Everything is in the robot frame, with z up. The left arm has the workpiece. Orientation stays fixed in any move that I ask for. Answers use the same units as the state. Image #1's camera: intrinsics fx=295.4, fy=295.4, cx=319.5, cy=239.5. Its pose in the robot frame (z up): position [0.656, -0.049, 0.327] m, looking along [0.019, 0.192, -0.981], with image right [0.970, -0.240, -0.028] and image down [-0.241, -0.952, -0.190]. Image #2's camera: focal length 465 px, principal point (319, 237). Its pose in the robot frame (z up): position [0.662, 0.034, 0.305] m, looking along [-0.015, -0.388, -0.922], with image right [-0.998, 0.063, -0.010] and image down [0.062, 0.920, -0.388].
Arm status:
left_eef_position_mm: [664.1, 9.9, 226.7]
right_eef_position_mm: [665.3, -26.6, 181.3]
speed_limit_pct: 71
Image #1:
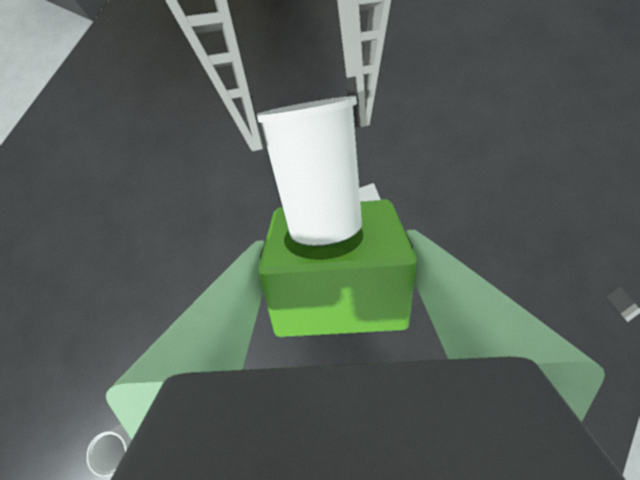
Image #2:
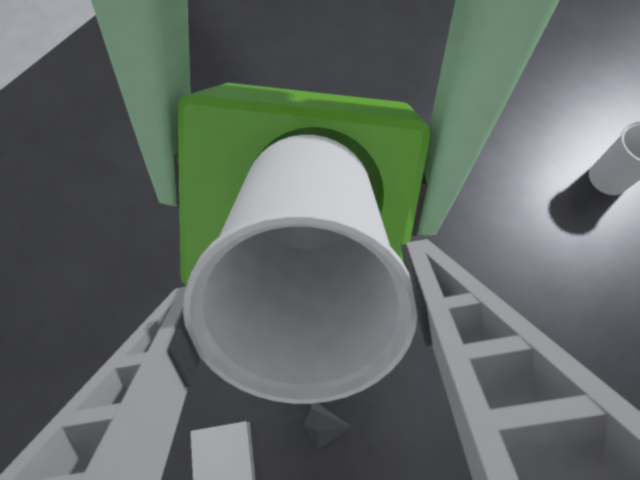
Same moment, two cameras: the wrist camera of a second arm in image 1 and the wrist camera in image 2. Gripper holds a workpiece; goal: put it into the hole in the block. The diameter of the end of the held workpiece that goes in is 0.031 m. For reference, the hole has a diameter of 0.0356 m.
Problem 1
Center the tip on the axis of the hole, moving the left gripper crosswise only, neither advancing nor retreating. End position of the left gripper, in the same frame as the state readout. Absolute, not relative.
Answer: [662.9, 11.2, 225.6]
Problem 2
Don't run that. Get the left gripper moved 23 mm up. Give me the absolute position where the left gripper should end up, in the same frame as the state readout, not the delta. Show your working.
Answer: Now at [664.1, 9.9, 226.7]
Move by [0.0, 0.0, 23.0]
x: 664.1 + 0.0 = 664.1
y: 9.9 + 0.0 = 9.9
z: 226.7 + 23.0 = 249.7
Final answer: [664.1, 9.9, 249.7]
